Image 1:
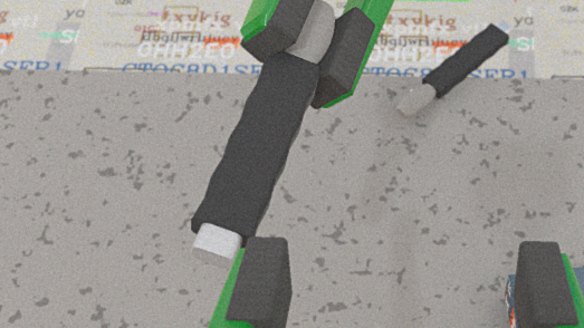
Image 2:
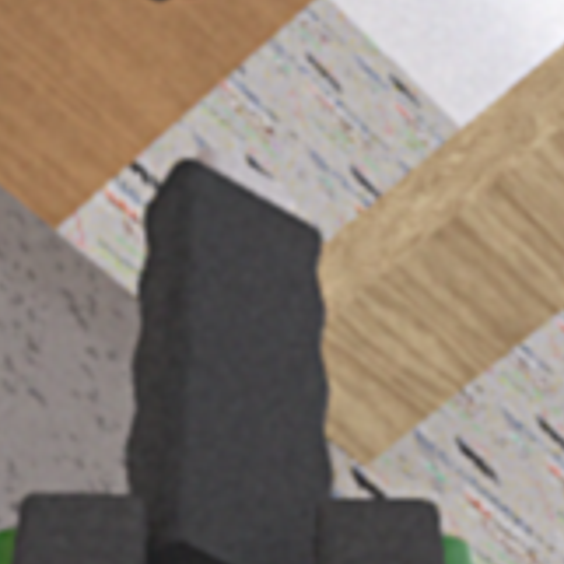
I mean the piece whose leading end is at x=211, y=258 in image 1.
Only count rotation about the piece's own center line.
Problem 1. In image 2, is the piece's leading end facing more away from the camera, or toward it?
Away
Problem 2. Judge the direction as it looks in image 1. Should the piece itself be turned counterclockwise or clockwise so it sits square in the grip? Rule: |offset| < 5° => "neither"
Clockwise
